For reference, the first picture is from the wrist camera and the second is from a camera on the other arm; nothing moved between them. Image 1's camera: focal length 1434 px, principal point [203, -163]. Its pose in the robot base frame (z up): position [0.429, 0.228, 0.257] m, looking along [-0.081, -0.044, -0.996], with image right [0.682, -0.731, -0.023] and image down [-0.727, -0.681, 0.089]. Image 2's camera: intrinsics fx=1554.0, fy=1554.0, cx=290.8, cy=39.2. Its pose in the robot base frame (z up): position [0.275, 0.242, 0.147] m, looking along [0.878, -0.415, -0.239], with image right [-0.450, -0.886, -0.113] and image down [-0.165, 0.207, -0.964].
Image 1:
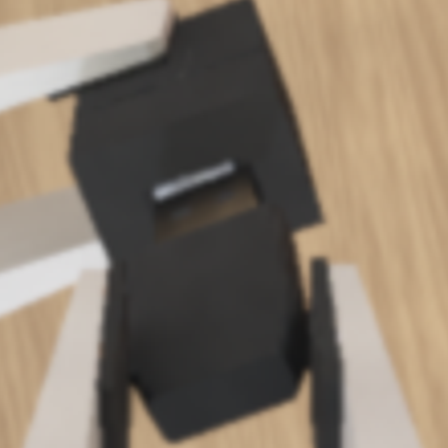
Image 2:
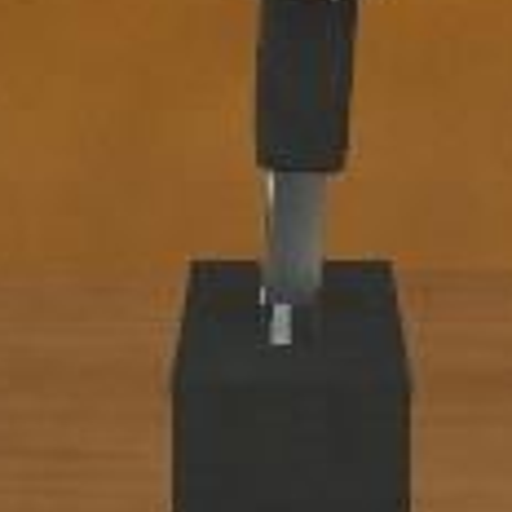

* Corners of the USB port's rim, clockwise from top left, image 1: [141, 192], [239, 156], [253, 192], [155, 227]
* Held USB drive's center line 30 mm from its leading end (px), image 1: [220, 353]
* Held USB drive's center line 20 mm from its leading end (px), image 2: [303, 45]

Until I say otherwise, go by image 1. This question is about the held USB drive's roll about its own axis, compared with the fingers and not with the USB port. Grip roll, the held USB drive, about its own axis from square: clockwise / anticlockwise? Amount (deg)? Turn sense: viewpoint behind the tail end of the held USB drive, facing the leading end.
Anticlockwise, 20.9°
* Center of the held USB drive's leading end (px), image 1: [208, 196]

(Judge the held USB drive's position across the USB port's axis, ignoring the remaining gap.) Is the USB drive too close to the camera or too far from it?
Too close
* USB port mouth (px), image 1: [197, 192]
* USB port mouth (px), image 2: [291, 314]

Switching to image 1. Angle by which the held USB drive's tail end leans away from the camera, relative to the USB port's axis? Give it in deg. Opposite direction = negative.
+3.8

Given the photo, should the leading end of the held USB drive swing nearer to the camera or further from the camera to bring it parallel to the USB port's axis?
Further
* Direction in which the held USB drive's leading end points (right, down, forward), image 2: [-0.06, 0.97, 0.24]
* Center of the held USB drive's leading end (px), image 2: [288, 276]
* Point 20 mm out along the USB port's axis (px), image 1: [203, 275]
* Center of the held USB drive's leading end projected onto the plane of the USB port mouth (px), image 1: [207, 186]
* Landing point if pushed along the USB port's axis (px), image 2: [288, 308]

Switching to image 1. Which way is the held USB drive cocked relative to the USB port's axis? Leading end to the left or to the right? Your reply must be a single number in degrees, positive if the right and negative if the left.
+0.6
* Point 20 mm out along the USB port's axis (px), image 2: [291, 81]
